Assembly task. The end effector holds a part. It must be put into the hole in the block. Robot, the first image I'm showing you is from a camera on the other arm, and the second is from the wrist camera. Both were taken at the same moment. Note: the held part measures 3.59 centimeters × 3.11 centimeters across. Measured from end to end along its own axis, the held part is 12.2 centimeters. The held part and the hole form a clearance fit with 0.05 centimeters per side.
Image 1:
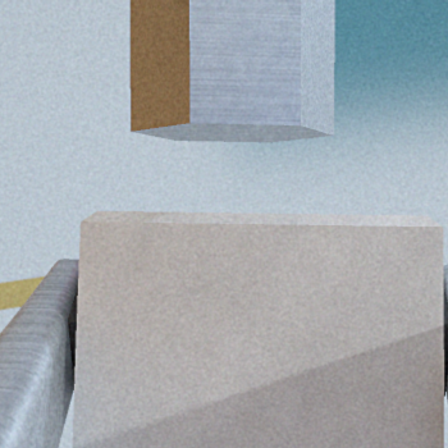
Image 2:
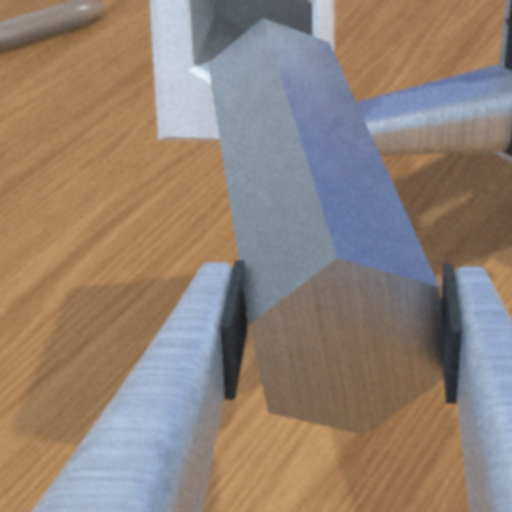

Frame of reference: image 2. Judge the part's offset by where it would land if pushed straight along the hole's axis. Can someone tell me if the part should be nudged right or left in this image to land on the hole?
It should be nudged left.
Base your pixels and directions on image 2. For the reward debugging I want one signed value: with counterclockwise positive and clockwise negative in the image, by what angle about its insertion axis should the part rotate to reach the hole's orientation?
-9.3°
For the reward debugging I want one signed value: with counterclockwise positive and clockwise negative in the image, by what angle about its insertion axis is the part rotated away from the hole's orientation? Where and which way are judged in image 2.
9.3°
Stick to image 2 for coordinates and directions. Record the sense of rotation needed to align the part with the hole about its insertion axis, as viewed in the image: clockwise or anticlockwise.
clockwise
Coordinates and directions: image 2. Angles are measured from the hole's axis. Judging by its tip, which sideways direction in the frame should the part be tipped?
Right
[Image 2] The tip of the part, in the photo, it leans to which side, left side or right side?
left
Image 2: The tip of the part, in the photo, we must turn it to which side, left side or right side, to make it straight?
right
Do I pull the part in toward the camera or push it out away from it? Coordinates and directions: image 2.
Pull it in toward the camera, 5.4 mm.
